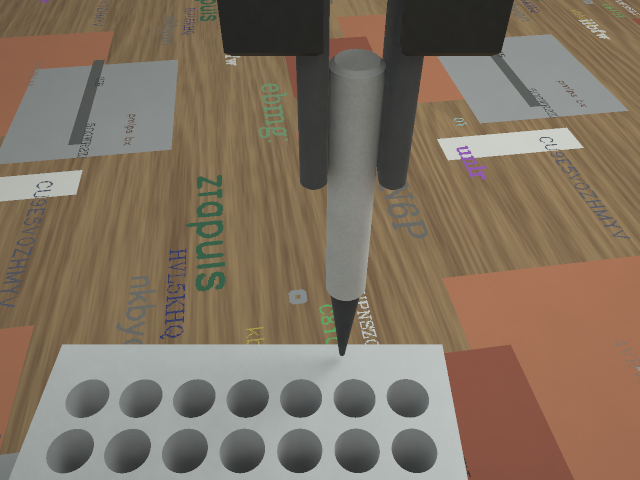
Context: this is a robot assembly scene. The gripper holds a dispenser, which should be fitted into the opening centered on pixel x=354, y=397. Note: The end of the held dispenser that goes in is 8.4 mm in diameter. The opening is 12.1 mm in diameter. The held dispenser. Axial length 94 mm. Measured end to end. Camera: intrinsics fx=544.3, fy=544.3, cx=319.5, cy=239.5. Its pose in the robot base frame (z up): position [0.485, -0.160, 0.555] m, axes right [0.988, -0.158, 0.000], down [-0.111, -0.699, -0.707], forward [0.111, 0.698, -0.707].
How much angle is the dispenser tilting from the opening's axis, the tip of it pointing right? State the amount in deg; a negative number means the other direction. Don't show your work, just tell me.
0

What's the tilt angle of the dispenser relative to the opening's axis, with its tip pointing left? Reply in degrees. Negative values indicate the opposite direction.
0

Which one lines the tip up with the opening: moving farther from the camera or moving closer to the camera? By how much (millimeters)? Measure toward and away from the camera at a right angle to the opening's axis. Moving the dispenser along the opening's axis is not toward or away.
12.9 mm closer

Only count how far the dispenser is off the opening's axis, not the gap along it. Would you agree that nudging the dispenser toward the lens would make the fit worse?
No

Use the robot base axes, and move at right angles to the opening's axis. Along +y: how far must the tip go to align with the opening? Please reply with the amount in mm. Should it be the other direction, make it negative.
-13.6

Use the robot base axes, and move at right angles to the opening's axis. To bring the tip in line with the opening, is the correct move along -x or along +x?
+x

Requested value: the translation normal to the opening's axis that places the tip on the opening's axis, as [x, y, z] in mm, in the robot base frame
[1.1, -13.6, 0.0]

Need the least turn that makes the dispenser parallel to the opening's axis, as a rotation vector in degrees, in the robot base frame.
[0, 0, 0]

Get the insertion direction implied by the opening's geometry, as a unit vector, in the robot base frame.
[0.00, 0.00, -1.00]
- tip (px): x=342, y=353
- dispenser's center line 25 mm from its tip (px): x=344, y=301
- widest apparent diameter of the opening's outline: 42 px
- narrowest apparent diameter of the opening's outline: 38 px
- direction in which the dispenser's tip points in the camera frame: [0.00, 0.70, 0.71]
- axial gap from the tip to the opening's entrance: 2.4 mm
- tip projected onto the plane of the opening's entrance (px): x=341, y=358
